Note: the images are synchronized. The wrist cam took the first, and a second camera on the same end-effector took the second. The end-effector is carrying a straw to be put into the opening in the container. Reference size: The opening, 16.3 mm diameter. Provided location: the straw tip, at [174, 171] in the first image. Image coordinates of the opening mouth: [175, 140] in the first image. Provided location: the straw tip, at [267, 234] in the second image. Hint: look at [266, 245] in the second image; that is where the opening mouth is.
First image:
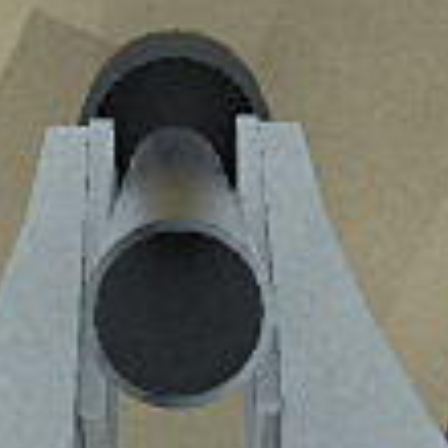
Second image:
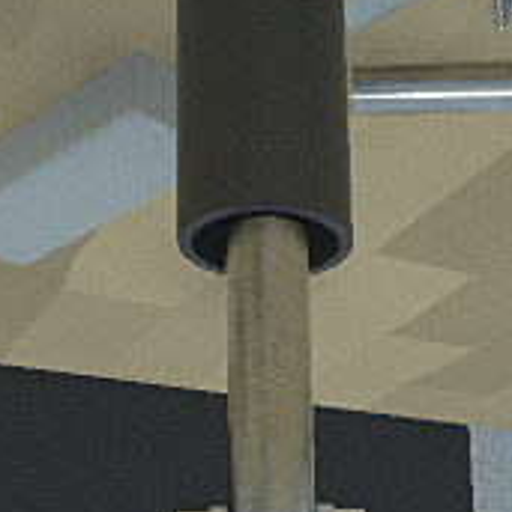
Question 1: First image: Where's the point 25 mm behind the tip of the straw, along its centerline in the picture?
[175, 196]
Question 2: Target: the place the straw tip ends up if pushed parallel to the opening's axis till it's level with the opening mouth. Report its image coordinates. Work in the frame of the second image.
[267, 233]
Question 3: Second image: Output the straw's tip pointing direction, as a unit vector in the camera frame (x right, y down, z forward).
[-0.04, -0.98, 0.20]
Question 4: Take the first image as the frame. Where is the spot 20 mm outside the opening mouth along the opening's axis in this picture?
[176, 154]
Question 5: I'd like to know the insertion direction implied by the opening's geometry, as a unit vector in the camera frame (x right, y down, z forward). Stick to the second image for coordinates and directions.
[-0.04, -0.98, 0.20]
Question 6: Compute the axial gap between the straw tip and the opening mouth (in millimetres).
0.2
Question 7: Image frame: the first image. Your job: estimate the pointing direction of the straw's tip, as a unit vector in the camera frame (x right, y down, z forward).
[-0.11, -0.05, 0.99]
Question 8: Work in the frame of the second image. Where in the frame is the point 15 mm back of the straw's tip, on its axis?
[269, 366]
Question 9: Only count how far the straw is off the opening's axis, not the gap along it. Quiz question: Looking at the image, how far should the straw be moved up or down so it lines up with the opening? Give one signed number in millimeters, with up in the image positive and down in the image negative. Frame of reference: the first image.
+3.1 mm
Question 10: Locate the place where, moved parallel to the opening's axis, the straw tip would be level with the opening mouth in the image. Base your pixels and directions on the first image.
[174, 171]
